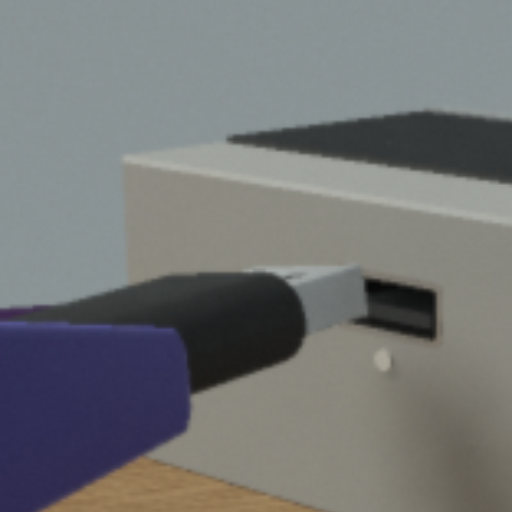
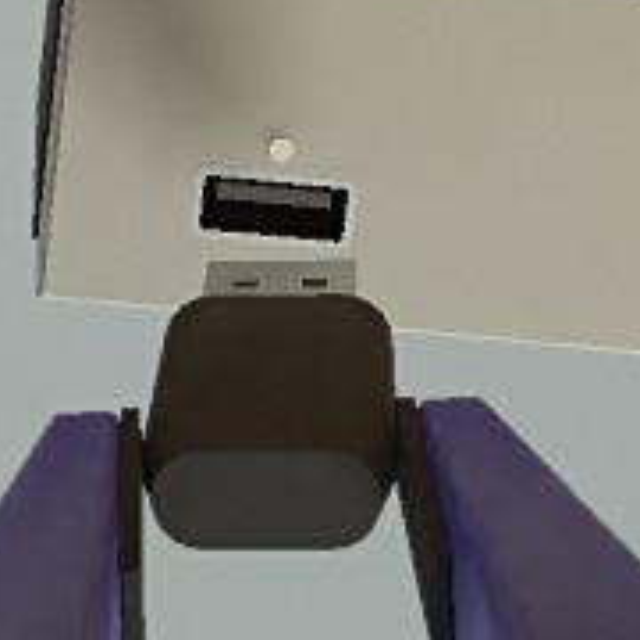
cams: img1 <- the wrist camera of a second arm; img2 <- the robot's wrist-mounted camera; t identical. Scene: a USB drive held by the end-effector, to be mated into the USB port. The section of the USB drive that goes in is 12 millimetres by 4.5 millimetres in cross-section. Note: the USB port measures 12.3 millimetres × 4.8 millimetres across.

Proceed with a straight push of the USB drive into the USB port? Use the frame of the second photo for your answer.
No. Tilt the USB drive's tail end 6 degrees right and 3 degrees to the far side, pivoting on its tip. Roll it 9 degrees clockwise, as seen from its tail end. Move the USB drive 0.8 mm right and 2.8 mm to the near side. Then guide it straight in.
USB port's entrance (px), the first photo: (386, 305)
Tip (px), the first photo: (311, 291)
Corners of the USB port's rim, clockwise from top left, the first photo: (337, 271), (437, 290), (436, 341), (337, 320)
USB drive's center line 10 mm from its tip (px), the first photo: (243, 312)
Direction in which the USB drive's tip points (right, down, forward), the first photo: [0.55, -0.33, 0.77]
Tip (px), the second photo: (282, 286)
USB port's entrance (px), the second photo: (273, 208)
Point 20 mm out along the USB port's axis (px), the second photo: (296, 296)
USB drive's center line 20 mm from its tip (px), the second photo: (275, 381)
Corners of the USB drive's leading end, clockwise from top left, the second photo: (207, 260), (357, 258), (358, 313), (208, 314)
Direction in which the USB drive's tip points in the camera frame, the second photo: [0.07, -0.13, 0.99]
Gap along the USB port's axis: 10.2 mm
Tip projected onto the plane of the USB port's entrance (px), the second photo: (272, 242)
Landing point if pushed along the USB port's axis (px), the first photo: (385, 274)
